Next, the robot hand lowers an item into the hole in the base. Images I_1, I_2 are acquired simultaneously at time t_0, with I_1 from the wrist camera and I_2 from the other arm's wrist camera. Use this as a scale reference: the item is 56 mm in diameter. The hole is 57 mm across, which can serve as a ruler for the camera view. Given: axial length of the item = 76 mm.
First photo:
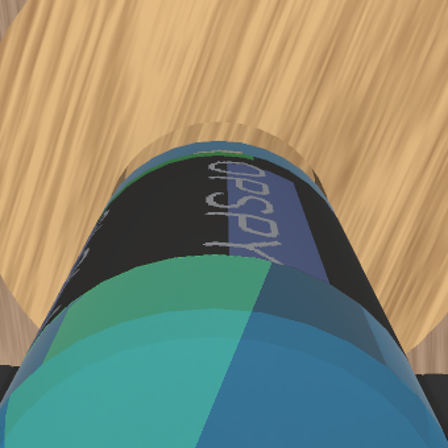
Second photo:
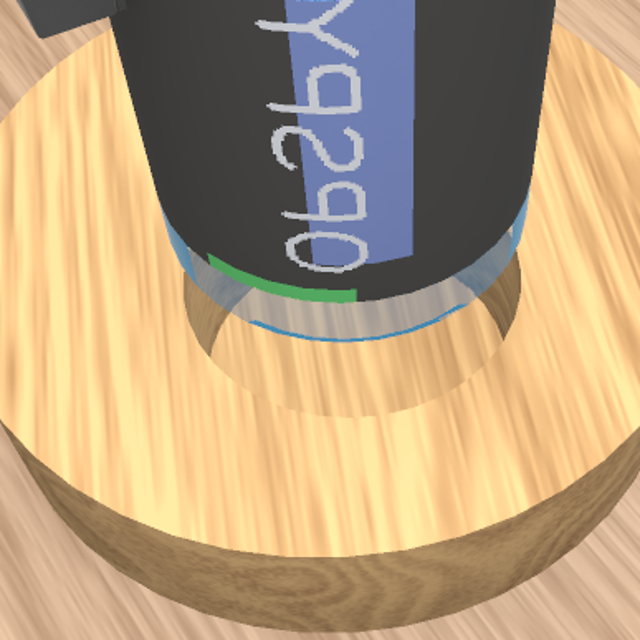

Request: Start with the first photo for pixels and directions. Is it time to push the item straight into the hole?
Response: Yes. It's lined up and straight, so guide it straight in.
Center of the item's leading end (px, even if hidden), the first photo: (218, 258)
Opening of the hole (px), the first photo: (218, 232)
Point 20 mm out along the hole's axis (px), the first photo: (218, 266)
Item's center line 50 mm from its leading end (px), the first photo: (216, 399)
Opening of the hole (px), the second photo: (353, 272)
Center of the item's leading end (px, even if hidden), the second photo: (347, 202)
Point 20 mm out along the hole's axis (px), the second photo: (348, 192)
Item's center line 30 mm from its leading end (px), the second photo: (338, 52)
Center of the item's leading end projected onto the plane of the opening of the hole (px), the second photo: (352, 270)
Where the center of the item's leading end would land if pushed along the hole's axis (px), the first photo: (218, 230)
